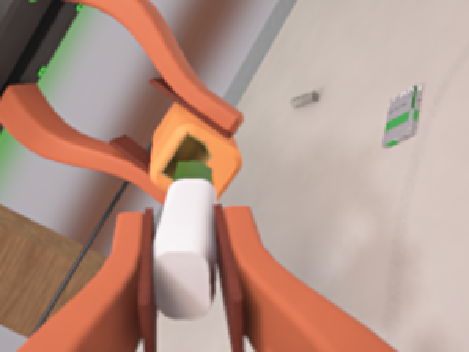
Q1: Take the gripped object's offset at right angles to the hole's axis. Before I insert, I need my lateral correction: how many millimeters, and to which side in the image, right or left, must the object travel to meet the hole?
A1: 2 mm, left
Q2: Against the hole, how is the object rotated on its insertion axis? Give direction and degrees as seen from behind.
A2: Anticlockwise 36°
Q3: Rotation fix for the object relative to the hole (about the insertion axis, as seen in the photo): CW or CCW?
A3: CW
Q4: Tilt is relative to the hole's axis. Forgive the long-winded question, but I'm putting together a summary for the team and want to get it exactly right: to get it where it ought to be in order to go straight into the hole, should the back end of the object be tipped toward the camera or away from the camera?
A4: Away
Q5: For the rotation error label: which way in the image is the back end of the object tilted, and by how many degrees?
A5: Left, 6°
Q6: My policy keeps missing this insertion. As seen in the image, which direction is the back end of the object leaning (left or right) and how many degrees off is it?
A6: Left, 6 degrees
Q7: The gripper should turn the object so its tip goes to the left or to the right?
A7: So the tip goes to the left.
